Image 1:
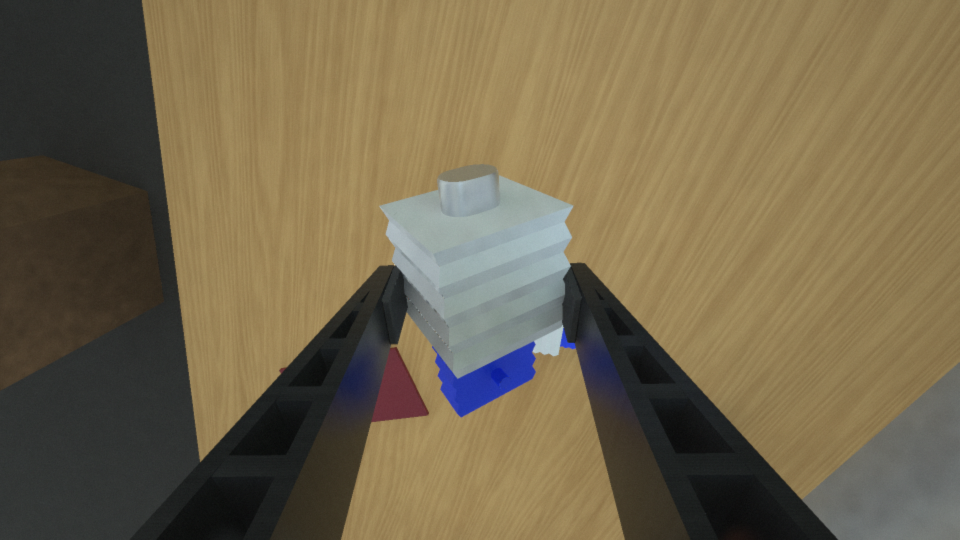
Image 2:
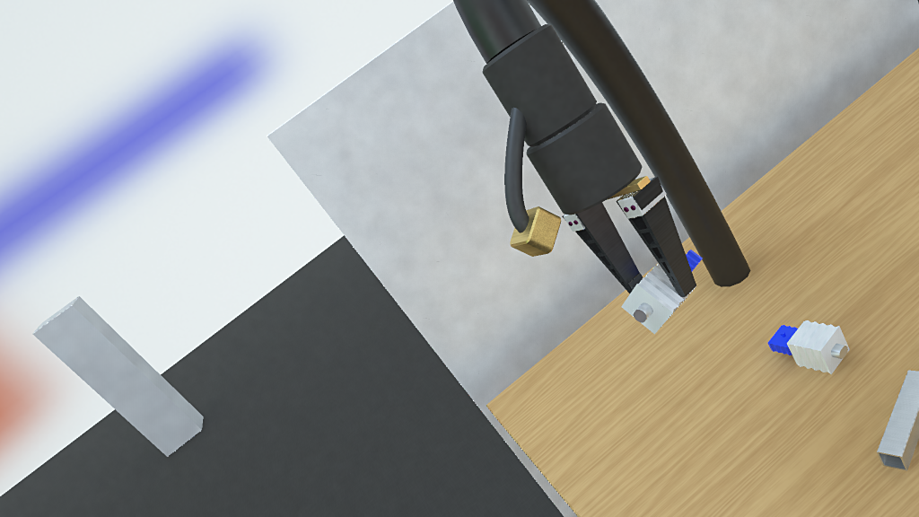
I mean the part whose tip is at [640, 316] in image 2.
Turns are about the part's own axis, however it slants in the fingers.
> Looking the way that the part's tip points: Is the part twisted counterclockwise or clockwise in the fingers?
Clockwise
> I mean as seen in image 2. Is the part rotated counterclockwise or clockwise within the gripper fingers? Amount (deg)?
31° counterclockwise
